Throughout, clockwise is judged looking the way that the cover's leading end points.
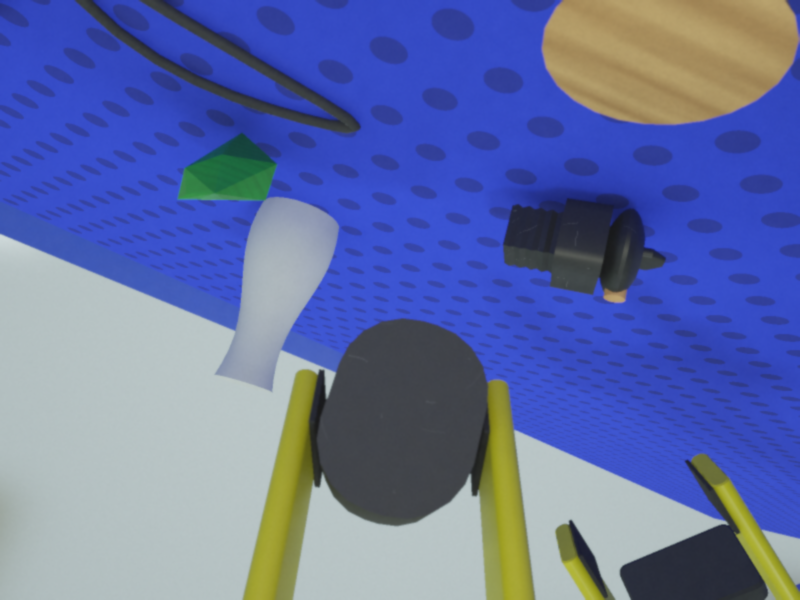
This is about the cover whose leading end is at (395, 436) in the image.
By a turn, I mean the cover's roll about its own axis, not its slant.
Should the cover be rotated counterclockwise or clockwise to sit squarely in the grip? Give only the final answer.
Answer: Counterclockwise
